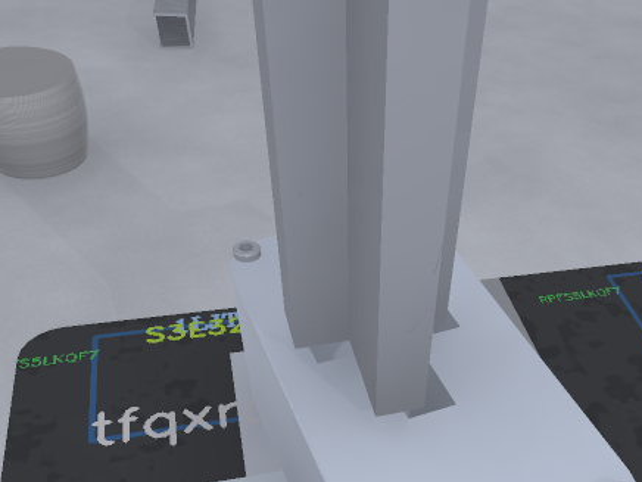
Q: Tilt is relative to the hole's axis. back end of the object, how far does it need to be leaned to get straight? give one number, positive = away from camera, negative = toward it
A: +3°
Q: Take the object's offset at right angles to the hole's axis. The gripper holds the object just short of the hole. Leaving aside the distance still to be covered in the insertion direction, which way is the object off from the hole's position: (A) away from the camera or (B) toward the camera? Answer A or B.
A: B
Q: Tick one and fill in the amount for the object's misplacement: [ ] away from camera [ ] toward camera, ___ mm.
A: Toward camera, 2 mm
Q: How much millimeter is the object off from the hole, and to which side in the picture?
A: 4 mm to the left
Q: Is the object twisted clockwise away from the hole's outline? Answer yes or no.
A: Yes
